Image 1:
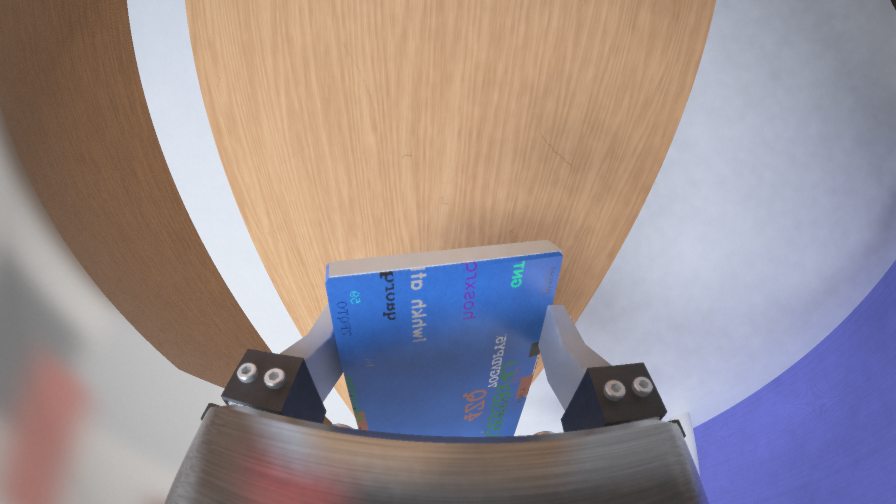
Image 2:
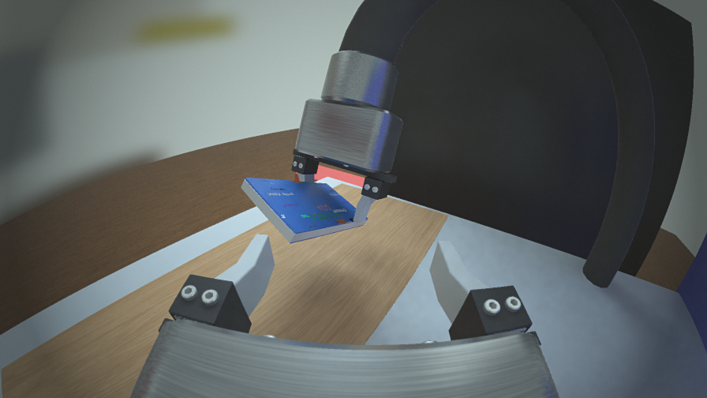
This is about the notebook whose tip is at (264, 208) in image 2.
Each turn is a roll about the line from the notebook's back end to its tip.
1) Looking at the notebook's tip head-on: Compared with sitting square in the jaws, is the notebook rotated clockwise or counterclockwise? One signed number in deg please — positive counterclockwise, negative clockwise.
-19
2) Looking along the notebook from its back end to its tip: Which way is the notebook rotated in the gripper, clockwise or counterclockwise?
Counterclockwise
